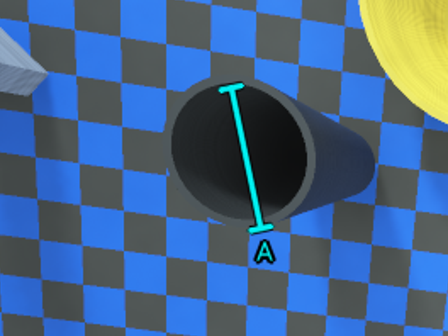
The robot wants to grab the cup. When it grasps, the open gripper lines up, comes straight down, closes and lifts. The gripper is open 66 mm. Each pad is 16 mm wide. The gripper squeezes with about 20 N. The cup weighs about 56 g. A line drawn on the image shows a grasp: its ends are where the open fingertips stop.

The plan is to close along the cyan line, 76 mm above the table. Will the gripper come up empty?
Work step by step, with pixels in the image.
Open fingertips: (231, 87) and (260, 228)
Way in: clear.
The fingers overlap it by 28 mm from their tips.
Width at the pads: 59 mm
Once gripped, the pads press on it about 10° from head-on.
Weight: about 56 g
Center of mass: (302, 159), 15 mm horizontally from the middle of where it's gripped
The pads can hold that.
Answer: No
